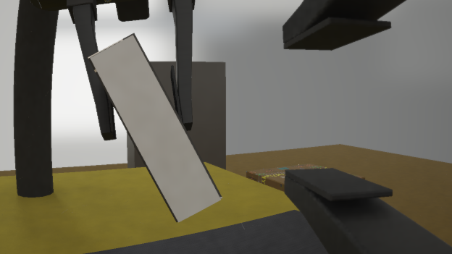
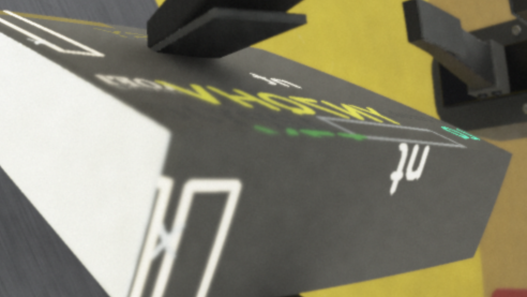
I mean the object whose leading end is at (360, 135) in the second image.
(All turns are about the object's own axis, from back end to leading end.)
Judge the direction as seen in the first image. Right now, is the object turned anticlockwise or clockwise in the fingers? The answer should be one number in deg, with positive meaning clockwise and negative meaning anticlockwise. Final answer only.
-21
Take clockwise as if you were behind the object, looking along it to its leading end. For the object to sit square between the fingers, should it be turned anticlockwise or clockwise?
Anticlockwise
